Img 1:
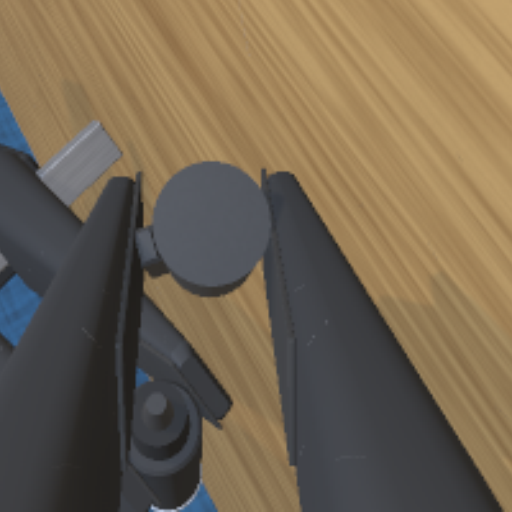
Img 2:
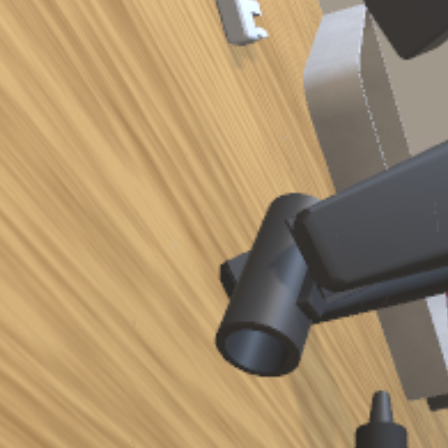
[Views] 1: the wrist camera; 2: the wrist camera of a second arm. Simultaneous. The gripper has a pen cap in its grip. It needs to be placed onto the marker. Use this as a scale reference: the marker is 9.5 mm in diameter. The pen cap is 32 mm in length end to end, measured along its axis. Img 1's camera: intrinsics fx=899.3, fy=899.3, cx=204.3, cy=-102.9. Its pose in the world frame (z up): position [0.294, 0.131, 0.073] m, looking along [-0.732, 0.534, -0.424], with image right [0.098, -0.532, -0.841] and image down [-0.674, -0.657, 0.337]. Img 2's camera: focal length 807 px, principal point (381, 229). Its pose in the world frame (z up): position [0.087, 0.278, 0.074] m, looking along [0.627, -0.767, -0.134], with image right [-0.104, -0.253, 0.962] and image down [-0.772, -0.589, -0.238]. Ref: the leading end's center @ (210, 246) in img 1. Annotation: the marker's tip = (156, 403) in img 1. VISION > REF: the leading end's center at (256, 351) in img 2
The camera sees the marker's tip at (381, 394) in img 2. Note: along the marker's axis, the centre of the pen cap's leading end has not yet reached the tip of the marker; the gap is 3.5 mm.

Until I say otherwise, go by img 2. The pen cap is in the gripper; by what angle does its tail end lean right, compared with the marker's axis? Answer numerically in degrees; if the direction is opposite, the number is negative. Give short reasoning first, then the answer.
Leading end at (256, 351)
20 mm back along its center line: (287, 265)
If it were straight, that would be at (267, 253)
The difference has a component of 20.4 px right
At about 5.56 px/mm, that's 20.4 / 5.56 = 3.7 mm
Its tail end leans asin(3.7 / 20) = 11° that way, so its leading end points left
So: 11
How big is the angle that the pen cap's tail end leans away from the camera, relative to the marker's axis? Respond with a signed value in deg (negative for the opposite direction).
8
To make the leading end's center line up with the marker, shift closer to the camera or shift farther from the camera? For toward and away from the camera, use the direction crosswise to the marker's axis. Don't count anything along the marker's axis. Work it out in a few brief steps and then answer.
Leading end at (256, 351), marker at (381, 394)
Gap along the axis ≈ 3.5 mm
Pushed straight on, it lands at (254, 370)
Its miss has a component of 19.0 px closer to the camera
Scale that way ≈ 2.75 px/mm
Offset = 19.0 / 2.75 = 6.9 mm
So: Farther
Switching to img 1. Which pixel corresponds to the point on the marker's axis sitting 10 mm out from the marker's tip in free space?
(153, 388)
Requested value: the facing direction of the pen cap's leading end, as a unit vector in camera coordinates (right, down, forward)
[0.00, 0.44, 0.90]
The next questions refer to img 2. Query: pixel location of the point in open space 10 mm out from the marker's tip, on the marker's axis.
(381, 343)
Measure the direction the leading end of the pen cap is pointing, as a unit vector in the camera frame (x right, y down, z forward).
[-0.17, 0.68, -0.71]
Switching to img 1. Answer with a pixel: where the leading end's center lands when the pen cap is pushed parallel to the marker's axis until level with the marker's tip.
(210, 253)
